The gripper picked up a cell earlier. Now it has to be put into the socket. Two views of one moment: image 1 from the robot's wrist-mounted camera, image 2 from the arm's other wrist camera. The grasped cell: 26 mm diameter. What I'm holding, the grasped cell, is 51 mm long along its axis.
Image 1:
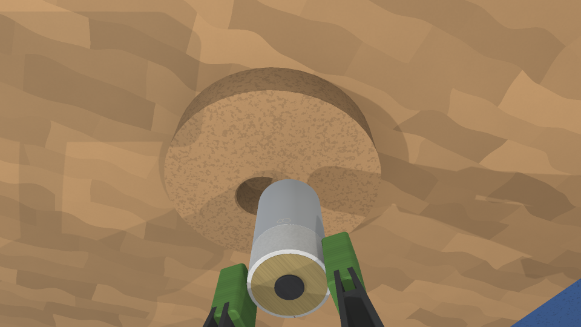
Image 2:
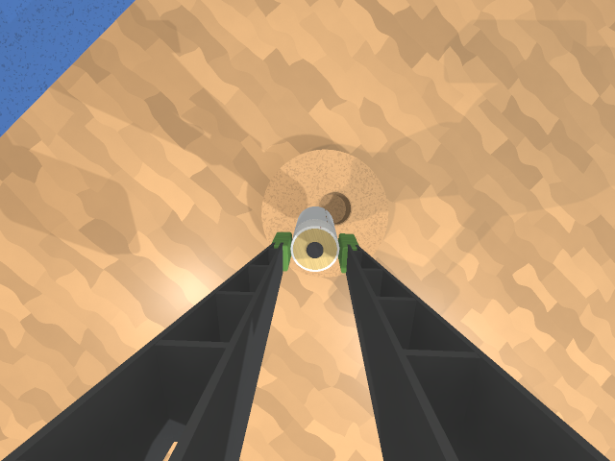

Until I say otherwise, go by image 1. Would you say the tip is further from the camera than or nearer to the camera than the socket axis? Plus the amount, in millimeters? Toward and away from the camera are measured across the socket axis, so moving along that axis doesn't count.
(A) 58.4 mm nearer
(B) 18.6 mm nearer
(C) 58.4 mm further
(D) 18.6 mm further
B

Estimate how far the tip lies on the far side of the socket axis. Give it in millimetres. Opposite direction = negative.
-18.6

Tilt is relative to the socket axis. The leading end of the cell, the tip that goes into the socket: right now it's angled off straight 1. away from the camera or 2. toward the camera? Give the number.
1

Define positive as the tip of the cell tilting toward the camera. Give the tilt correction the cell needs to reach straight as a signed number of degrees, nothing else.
15
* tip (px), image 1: [289, 206]
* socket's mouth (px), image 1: [262, 198]
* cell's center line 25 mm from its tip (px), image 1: [289, 239]
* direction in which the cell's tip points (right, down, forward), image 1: [0.00, -0.39, 0.92]
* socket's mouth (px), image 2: [335, 208]
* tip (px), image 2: [315, 224]
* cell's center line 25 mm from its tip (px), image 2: [315, 234]
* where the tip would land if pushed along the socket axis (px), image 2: [312, 223]
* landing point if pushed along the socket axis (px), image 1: [288, 169]

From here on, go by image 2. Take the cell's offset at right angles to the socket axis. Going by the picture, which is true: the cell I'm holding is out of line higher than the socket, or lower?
lower

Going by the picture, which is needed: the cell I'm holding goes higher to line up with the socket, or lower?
higher

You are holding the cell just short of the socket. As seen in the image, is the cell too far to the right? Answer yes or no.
No

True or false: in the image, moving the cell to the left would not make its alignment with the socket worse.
False
